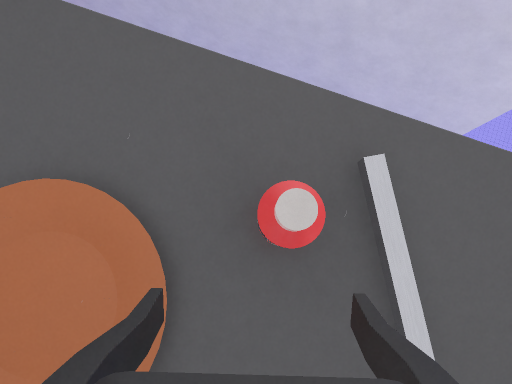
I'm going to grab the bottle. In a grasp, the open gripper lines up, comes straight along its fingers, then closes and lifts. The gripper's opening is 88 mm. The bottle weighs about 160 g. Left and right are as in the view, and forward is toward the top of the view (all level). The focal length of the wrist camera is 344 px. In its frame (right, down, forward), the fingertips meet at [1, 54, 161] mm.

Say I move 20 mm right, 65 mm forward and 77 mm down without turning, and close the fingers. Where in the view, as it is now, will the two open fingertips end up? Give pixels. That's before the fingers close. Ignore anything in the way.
[224, 191] and [347, 194]

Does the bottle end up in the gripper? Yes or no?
Yes

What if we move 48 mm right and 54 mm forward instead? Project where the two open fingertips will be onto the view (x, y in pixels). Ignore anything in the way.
[264, 191] and [445, 195]

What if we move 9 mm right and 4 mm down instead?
[183, 303] and [367, 308]

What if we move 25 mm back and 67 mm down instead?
[190, 326] and [325, 330]

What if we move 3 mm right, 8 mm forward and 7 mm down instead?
[173, 284] and [352, 289]

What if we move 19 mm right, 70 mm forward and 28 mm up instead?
[197, 144] and [409, 148]

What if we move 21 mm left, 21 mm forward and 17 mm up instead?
[106, 261] and [311, 266]

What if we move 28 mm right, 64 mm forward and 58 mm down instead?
[233, 188] and [367, 191]

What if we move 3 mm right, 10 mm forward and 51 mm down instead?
[191, 273] and [333, 276]
